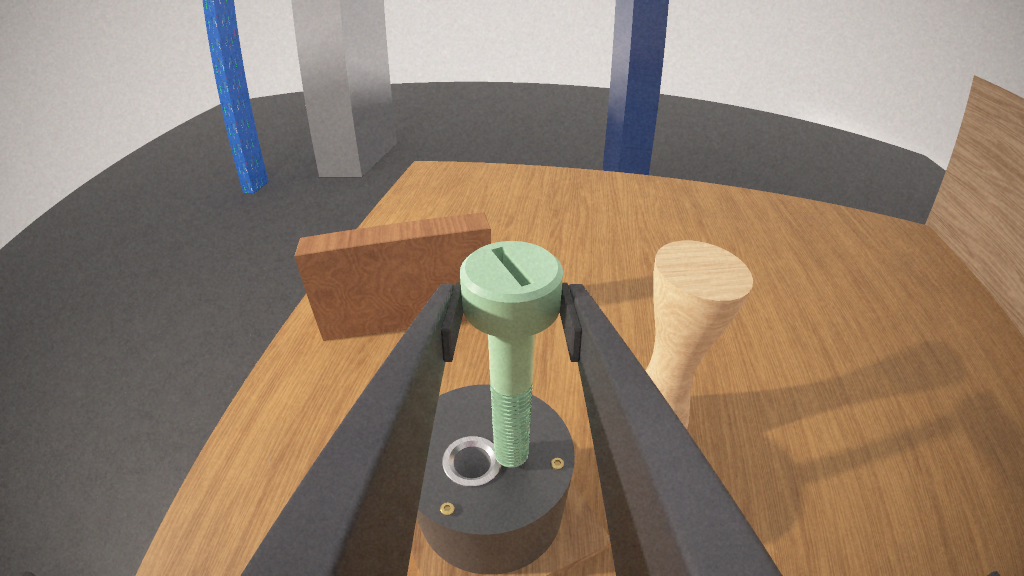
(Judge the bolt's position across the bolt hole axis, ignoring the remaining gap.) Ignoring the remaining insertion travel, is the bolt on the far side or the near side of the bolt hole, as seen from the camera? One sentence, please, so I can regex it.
It is on the far side.

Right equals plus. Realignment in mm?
-18 mm

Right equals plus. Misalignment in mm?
18 mm

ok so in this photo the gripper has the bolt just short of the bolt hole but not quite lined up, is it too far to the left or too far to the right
too far to the right
